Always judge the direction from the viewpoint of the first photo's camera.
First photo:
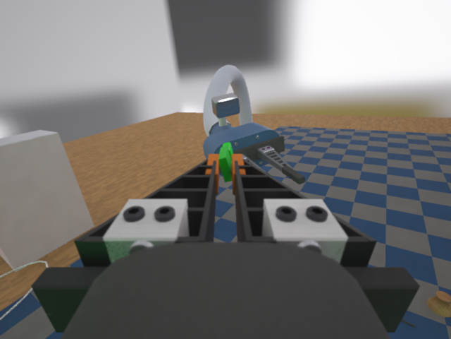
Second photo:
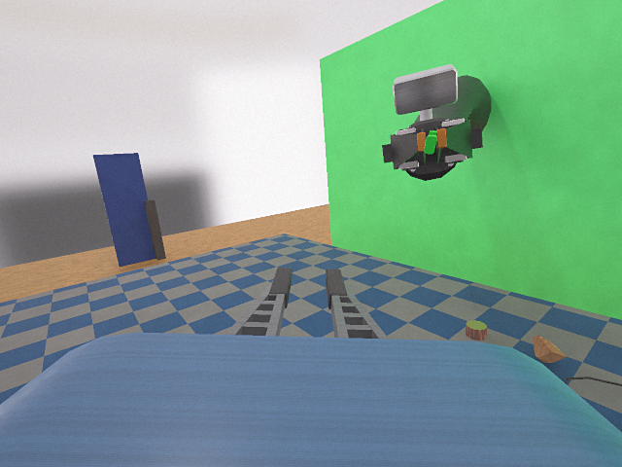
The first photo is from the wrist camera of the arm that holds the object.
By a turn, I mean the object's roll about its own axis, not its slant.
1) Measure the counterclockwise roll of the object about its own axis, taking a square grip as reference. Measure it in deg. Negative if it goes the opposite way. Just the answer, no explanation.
16

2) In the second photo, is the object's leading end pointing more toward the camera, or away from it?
toward
